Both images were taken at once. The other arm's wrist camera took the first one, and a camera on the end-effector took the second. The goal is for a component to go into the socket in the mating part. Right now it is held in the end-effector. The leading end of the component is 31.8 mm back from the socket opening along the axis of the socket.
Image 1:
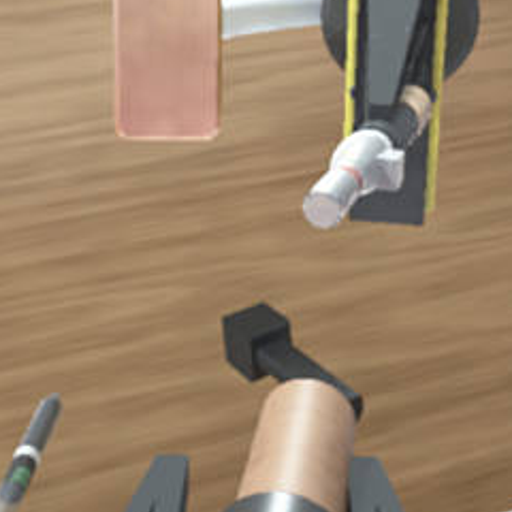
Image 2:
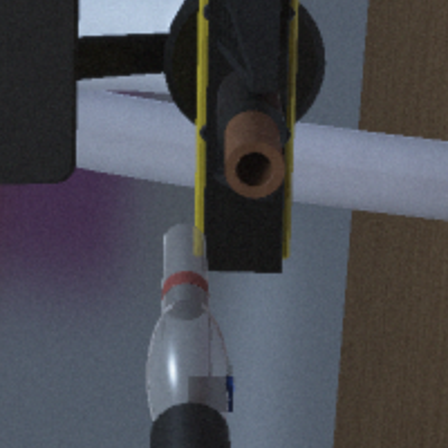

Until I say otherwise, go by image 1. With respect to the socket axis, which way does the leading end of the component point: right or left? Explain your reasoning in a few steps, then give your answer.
Leading end at (322, 209)
50 mm back along its center line: (393, 125)
If it were straight, that would be at (350, 107)
The difference has a component of 46.5 px right
At about 5.15 px/mm, that's 46.5 / 5.15 = 9.0 mm
Its tail end leans asin(9.0 / 50) = 10° that way, so its leading end points left
Answer: left

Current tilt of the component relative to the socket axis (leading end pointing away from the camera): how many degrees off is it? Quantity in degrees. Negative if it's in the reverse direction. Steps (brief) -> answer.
Leading end at (322, 209)
50 mm back along its center line: (393, 125)
If it were straight, that would be at (350, 107)
The difference has a component of 6.9 px away from the camera
At about 4.88 px/mm, that's 6.9 / 4.88 = 1.4 mm
Its tail end leans asin(1.4 / 50) = 2° that way, so its leading end points toward the camera
Answer: -2

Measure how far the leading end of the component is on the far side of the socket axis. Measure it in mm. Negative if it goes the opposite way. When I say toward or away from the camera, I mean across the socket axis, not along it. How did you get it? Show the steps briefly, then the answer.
Image 1: leading end at (322, 209), socket at (308, 420)
Image 2: leading end at (184, 240), socket at (254, 170)
Let g be the gap along the axis, d the offset away from image 1's camera, and s the offset to the right in image 1
s ≈ -4.2 mm
In image 1 it looks 27.4 mm out along the axis: 0.61 g - 0.79 d - 0.03 s = 27.4
In image 2 it looks -10.3 mm across the axis (right is positive): 1.0 d + 0.06 s = -10.3
Solving: g = 31.7 mm, d = -10.0 mm
Answer: -10.0

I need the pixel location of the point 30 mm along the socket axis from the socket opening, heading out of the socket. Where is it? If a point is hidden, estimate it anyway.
(335, 285)

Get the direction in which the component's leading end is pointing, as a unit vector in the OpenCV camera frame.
[-0.32, 0.19, -0.93]

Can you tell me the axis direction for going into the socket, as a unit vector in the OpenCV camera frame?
[-0.15, 0.26, -0.95]

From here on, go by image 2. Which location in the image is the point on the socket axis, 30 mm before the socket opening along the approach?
(262, 252)

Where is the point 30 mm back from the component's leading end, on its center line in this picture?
(189, 412)

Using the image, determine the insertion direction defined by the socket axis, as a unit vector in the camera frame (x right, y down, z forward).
[0.04, -0.26, 0.96]

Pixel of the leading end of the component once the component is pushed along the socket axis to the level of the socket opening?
(192, 155)

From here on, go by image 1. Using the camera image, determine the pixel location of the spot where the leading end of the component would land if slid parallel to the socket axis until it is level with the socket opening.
(288, 331)

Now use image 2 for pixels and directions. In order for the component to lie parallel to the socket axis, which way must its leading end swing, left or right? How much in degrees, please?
right, 3°

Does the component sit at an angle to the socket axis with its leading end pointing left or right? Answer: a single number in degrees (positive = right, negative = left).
-3
